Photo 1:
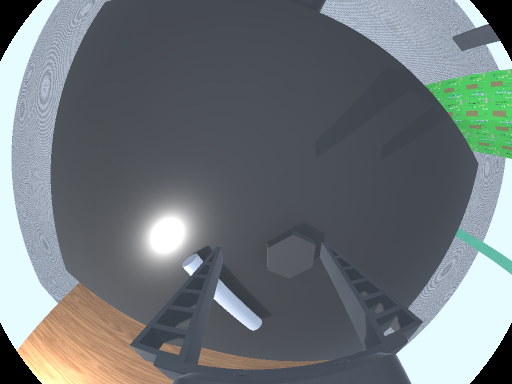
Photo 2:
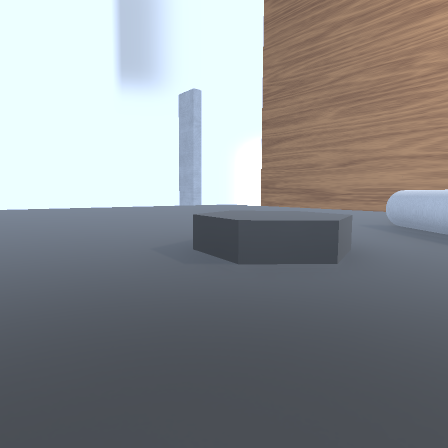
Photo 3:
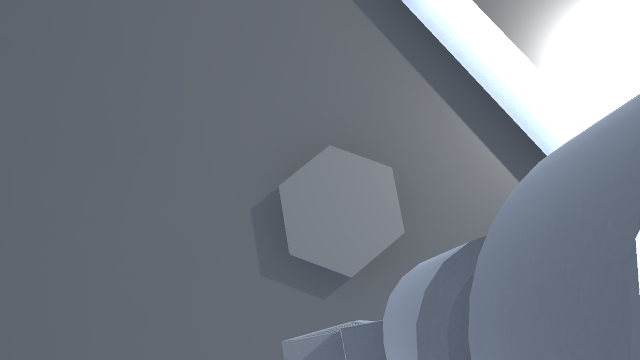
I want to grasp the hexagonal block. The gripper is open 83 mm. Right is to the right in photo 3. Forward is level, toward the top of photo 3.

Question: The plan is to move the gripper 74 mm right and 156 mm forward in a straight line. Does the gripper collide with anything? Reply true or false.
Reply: false
